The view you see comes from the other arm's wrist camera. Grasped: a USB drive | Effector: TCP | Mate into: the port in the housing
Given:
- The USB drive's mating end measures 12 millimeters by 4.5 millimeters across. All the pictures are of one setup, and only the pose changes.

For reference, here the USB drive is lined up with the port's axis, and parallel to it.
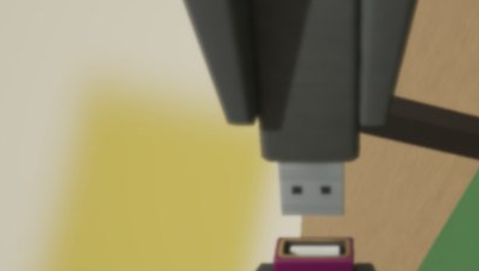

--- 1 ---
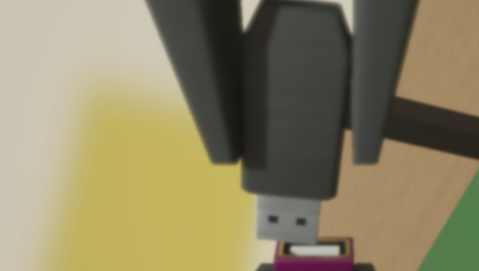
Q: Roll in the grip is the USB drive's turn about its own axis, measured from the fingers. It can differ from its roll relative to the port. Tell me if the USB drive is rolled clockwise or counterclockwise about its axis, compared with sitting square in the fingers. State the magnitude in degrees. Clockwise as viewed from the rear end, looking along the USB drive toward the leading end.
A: 0 degrees
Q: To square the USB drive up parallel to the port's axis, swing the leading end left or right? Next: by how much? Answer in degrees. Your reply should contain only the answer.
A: 6 degrees right
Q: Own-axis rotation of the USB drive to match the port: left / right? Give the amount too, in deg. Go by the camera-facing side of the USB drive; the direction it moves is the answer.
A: 0 degrees

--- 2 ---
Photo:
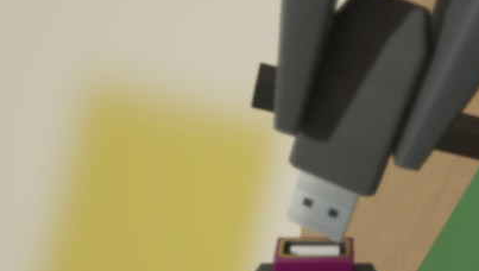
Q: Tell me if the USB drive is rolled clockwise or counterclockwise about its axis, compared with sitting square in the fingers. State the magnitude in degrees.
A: 15 degrees clockwise
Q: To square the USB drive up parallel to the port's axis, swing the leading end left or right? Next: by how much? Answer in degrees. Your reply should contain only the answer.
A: 18 degrees right
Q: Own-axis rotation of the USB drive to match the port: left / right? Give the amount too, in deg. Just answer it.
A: 15 degrees right

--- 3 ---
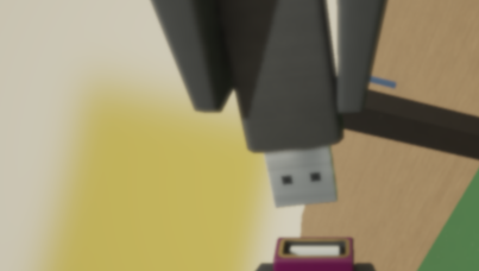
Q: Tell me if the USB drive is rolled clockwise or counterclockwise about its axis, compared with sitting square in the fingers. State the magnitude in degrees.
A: 0 degrees
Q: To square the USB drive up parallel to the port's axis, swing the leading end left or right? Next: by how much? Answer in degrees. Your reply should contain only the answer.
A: 7 degrees left
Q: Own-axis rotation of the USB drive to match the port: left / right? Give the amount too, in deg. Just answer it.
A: 0 degrees

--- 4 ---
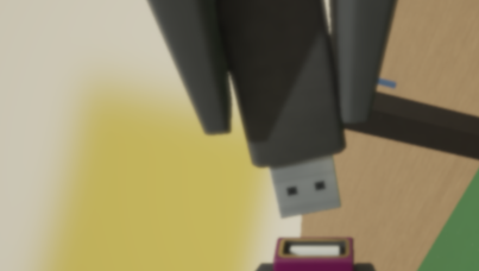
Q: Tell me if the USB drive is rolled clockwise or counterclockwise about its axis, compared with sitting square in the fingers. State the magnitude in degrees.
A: 0 degrees
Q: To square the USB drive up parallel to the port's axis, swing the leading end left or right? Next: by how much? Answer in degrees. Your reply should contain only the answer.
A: 8 degrees left
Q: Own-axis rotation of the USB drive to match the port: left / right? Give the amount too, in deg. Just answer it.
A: 9 degrees left

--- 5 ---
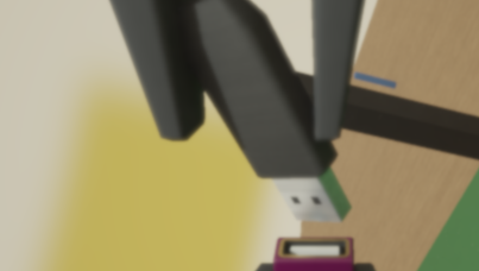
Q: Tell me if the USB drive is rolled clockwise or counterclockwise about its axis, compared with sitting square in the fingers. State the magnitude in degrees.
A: 31 degrees clockwise
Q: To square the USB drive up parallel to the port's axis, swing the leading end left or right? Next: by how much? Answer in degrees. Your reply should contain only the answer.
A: 24 degrees left
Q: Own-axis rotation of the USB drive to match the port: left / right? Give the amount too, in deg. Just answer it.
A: 32 degrees right
